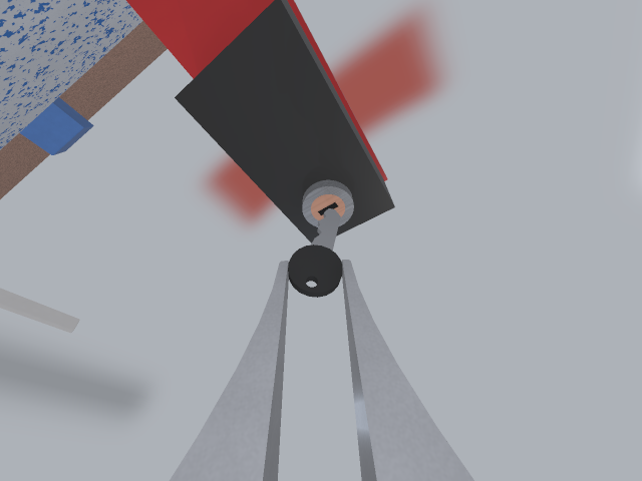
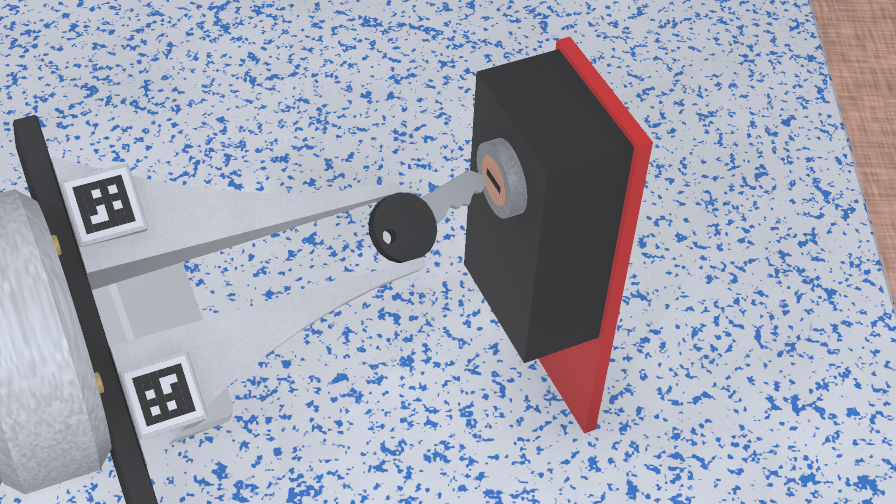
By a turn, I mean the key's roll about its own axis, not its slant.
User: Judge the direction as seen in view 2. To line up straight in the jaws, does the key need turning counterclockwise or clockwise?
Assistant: counterclockwise
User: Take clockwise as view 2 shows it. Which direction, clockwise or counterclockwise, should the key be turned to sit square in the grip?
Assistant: counterclockwise
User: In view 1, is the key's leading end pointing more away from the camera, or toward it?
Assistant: away
